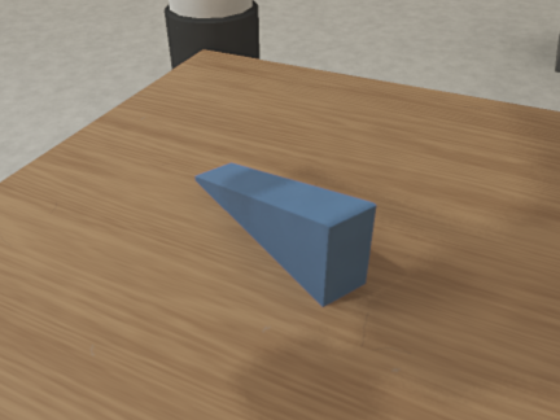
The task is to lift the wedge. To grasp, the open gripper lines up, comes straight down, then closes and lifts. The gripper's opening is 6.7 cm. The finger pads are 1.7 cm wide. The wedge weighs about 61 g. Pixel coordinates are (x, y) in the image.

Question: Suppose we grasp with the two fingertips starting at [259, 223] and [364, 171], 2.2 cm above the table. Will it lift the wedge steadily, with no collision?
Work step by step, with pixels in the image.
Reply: Way in: clear.
The fingers overlap it by 1.1 cm from their tips.
Width at the pads: 2.4 cm
Once gripped, the pads press on it head-on.
Weight: about 61 g
Center of mass: [289, 219], 0.1 cm horizontally from the middle of where it's gripped
The pads can hold that.
Answer: Yes.
